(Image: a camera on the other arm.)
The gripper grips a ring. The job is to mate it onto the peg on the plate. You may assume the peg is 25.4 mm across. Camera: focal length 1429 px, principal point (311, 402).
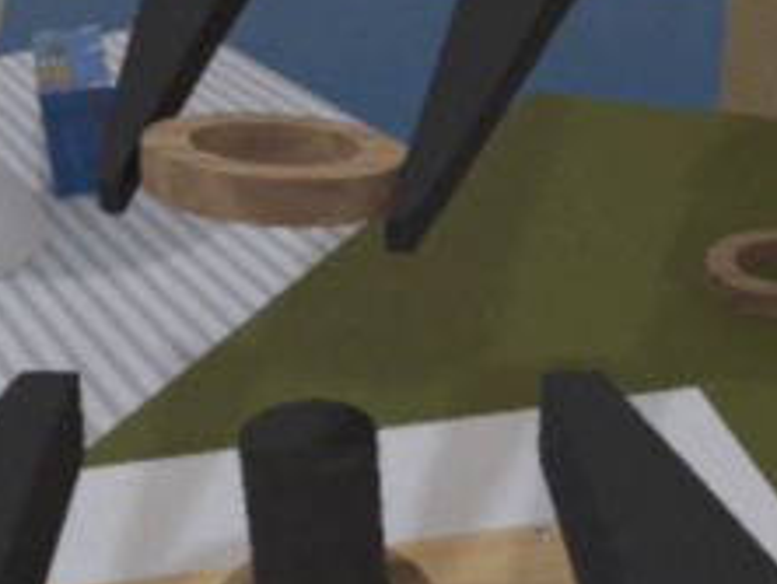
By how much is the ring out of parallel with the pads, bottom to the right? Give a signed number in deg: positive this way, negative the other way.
0

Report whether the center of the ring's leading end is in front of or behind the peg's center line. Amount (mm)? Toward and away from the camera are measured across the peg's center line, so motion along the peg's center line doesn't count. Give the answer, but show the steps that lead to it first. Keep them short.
Bottom at (272, 188), peg at (307, 435)
Gap along the axis ≈ 45.5 mm
Pushed straight on, it lands at (295, 421)
Its miss has a component of 15.8 px away from the viewer
Scale that way ≈ 2.93 px/mm
Offset = 15.8 / 2.93 = 5.4 mm
Answer: 5.4 mm behind

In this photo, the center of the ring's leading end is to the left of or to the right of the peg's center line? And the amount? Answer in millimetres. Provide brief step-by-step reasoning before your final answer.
Bottom at (272, 188), peg at (307, 435)
Gap along the axis ≈ 45.5 mm
Pushed straight on, it lands at (295, 421)
Its miss has a component of 11.1 px to the left
Scale that way ≈ 5.54 px/mm
Offset = 11.1 / 5.54 = 2.0 mm
Answer: 2.0 mm left

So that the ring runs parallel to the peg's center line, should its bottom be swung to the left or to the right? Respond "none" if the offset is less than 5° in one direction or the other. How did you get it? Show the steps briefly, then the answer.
Bottom at (272, 188)
10 mm back along its center line: (276, 129)
If it were straight, that would be at (267, 131)
The difference has a component of 9.3 px to the right
At about 6.16 px/mm, that's 9.3 / 6.16 = 1.5 mm
Its tail end leans asin(1.5 / 10) = 9° that way, so its bottom points to the left
Answer: Right

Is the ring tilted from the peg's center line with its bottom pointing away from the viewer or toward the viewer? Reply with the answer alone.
Toward

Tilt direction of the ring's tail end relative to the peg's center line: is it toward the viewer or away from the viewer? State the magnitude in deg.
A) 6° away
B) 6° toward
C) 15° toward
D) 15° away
A

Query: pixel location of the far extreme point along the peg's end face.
(303, 399)

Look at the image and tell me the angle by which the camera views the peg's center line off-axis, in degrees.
58

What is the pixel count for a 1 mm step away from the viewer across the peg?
3.0

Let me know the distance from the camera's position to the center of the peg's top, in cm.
25.6 cm

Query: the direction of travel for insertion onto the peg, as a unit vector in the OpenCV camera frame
[0.07, 0.85, 0.51]

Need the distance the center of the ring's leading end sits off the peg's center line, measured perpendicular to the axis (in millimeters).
5.7
